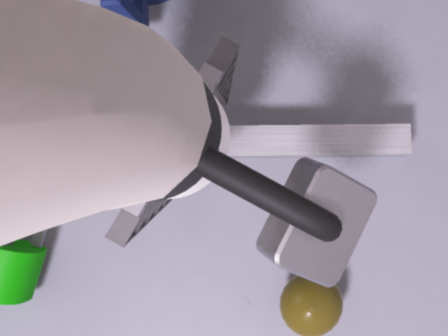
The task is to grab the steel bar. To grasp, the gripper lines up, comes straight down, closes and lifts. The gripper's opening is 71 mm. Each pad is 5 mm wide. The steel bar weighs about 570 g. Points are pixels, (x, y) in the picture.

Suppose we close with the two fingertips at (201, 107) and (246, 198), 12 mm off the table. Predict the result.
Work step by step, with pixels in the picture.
Way in: clear.
The fingers overlap it by 14 mm from their tips.
Width at the pads: 23 mm
Once gripped, the pads press on it about 10° from head-on.
Weight: about 570 g
Center of mass: (309, 141), 64 mm horizontally from the middle of where it's gripped
That's more twist than the pads can resist.
Answer: It swings in the fingers, since they grip too far from its center of mass.
